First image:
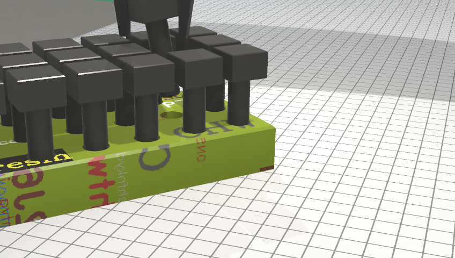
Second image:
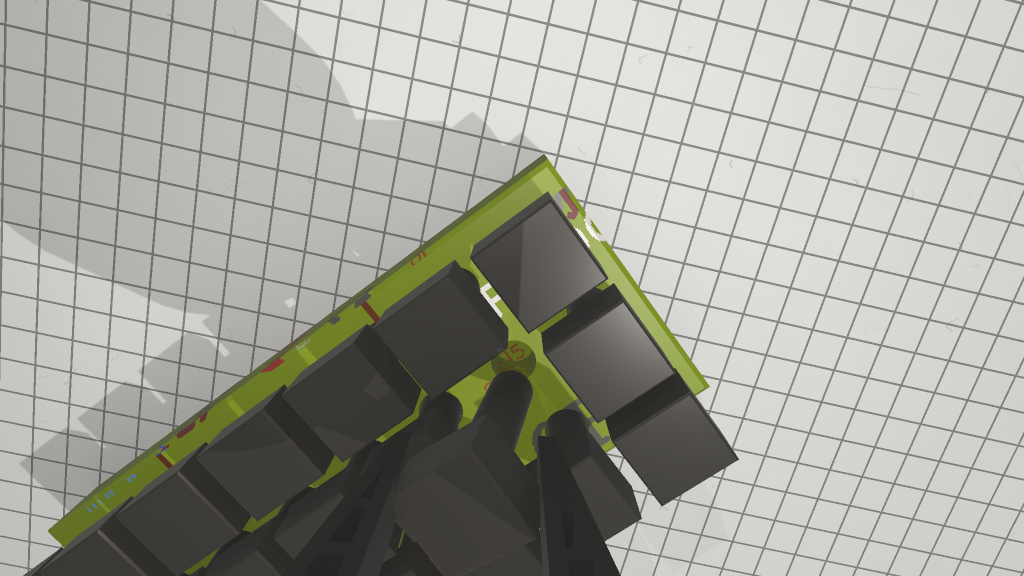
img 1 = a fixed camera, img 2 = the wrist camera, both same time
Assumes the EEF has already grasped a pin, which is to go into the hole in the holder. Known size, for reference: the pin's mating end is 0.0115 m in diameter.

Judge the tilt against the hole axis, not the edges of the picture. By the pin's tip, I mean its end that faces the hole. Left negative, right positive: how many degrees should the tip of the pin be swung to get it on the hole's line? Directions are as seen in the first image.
-10°
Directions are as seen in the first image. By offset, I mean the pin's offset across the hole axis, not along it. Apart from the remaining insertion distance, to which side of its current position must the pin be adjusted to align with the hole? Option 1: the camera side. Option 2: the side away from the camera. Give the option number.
2
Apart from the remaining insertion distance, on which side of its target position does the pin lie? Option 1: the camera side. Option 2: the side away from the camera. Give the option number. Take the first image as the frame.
1
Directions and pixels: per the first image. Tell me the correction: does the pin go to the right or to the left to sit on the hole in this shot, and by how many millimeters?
To the right, 1.0 millimeters
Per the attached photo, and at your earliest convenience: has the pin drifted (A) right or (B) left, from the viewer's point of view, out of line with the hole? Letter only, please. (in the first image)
B
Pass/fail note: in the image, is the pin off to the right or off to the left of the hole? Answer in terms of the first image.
Off to the left
